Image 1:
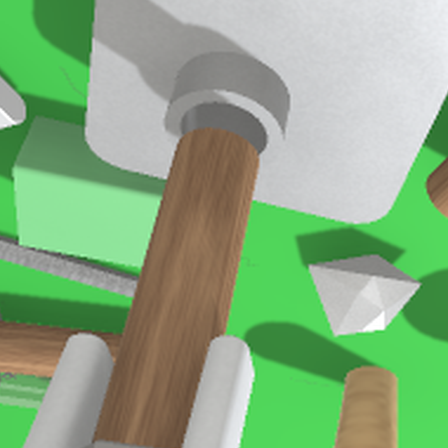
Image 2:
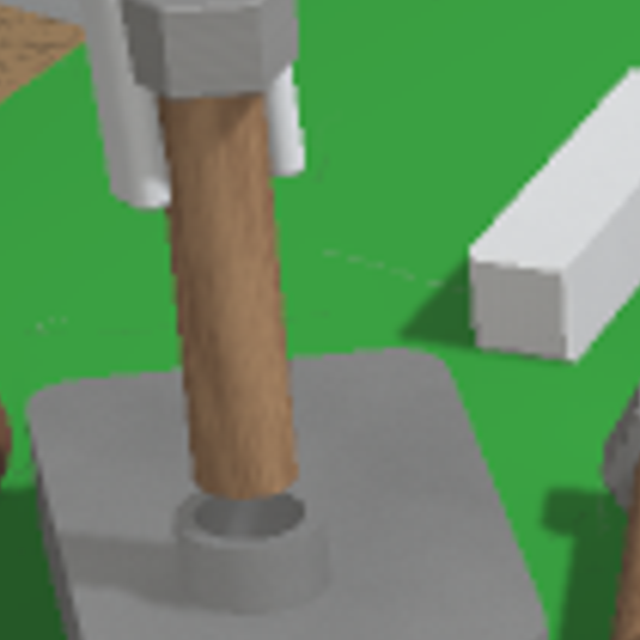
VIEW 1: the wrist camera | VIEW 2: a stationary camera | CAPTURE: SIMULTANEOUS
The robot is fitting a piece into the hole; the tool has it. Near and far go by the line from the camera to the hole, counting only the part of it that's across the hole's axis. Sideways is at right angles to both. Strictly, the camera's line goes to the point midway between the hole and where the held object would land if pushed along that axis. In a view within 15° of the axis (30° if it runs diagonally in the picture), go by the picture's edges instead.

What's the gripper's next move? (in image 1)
It's lined up and straight, so push it straight in.

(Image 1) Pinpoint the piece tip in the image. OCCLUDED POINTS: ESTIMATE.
[218, 156]

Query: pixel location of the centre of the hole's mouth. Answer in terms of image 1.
[224, 133]

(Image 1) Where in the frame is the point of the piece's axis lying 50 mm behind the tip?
[149, 440]

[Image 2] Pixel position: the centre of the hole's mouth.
[249, 514]

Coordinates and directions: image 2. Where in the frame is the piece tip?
[245, 474]

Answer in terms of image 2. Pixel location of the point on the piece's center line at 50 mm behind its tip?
[210, 105]

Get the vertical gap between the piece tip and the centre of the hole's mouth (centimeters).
0.55 cm

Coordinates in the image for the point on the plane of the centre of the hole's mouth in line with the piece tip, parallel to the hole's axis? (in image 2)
[249, 513]

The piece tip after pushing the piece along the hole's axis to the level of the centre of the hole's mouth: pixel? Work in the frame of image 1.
[224, 133]
